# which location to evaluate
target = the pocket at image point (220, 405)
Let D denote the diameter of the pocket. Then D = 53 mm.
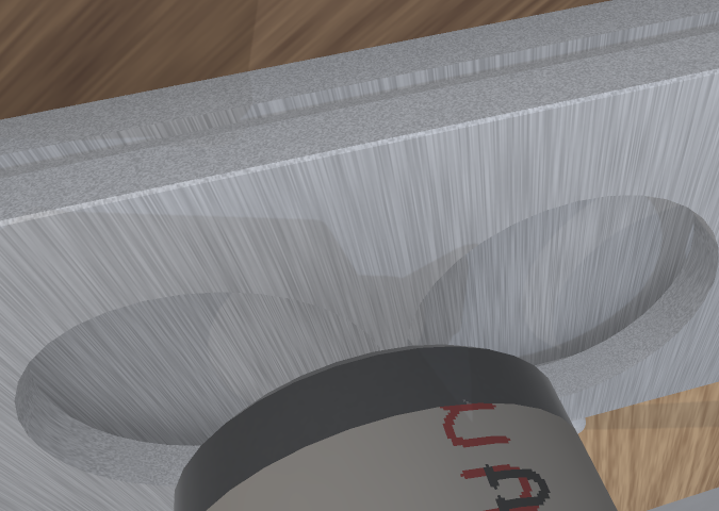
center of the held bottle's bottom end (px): [379, 457]
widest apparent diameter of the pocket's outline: 374 px
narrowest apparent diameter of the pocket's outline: 191 px
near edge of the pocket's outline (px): [194, 293]
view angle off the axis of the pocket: 58°
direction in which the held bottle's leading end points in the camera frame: [-0.31, -0.68, 0.67]
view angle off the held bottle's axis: 62°
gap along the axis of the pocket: 17.8 mm
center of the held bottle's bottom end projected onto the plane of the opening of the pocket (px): [360, 349]

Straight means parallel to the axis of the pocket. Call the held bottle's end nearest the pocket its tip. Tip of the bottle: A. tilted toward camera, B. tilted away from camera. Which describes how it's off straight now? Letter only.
B

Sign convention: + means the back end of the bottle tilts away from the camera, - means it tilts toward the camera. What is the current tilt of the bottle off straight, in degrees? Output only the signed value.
-3

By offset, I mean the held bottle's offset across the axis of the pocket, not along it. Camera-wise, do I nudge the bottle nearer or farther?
farther

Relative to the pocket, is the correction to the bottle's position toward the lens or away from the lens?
Away from the lens

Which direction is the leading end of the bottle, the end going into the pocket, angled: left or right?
left

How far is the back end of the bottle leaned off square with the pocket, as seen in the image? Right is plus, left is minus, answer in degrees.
4°
